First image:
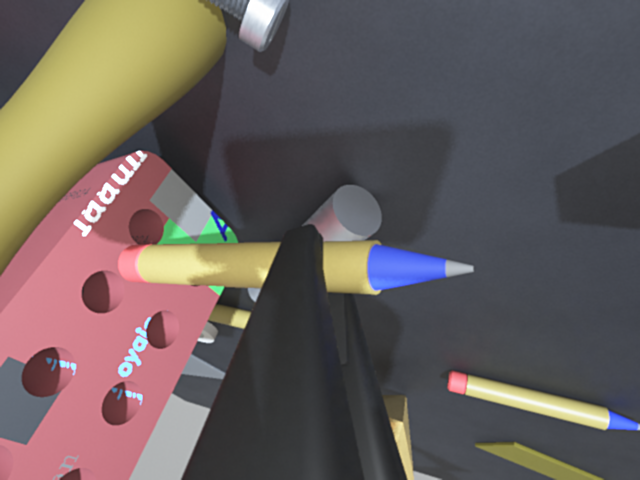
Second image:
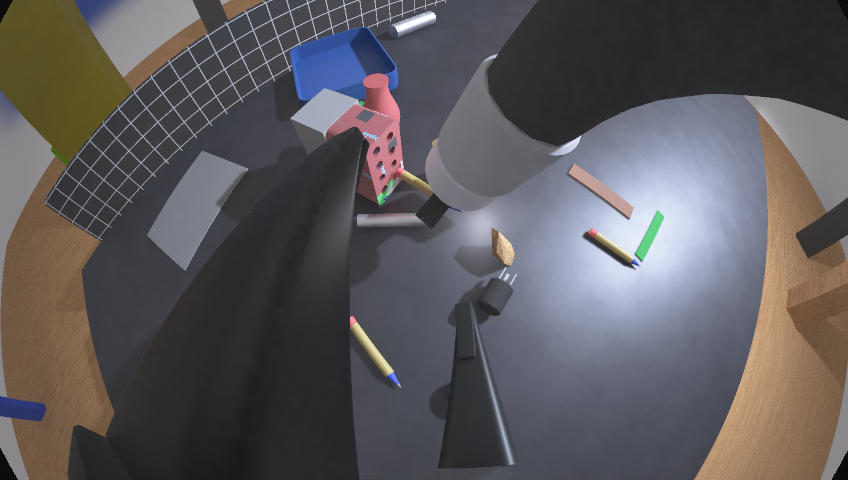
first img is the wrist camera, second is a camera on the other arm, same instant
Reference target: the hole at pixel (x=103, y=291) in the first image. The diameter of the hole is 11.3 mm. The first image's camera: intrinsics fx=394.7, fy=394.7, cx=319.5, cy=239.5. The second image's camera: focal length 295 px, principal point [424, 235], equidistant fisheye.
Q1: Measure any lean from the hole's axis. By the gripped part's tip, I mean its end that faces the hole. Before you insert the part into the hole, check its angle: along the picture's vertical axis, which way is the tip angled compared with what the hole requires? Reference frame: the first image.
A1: Up
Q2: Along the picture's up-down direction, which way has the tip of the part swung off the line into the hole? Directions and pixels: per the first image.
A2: Upward
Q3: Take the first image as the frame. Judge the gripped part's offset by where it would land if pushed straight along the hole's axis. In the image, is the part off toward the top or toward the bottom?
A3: Top
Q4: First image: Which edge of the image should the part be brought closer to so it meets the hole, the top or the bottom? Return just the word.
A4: bottom
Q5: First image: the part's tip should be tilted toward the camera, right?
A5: no
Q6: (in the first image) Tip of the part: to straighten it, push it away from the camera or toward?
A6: Away
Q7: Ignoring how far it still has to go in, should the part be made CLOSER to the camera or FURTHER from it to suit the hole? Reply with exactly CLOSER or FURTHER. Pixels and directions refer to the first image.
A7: CLOSER
